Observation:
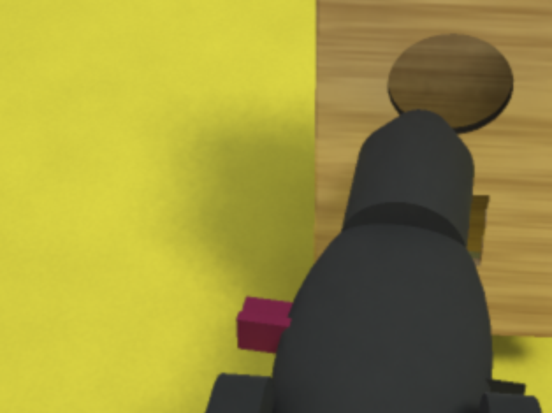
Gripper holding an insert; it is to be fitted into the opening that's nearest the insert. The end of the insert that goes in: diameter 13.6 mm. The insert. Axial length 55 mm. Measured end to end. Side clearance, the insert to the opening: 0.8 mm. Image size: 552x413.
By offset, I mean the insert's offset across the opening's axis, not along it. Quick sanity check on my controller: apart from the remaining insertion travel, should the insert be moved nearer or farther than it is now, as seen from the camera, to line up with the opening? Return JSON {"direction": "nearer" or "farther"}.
{"direction": "nearer"}
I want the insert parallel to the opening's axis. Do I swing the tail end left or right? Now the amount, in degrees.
Right, 6 degrees
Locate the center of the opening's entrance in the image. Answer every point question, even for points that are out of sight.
(450, 86)
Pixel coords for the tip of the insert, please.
(421, 133)
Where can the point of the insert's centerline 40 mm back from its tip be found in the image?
(377, 395)
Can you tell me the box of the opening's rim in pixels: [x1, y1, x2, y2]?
[387, 33, 513, 134]
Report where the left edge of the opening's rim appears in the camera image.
(387, 88)
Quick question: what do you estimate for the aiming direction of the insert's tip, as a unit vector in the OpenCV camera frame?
[0.17, -0.61, 0.78]
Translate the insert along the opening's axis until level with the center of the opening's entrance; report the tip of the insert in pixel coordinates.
(421, 111)
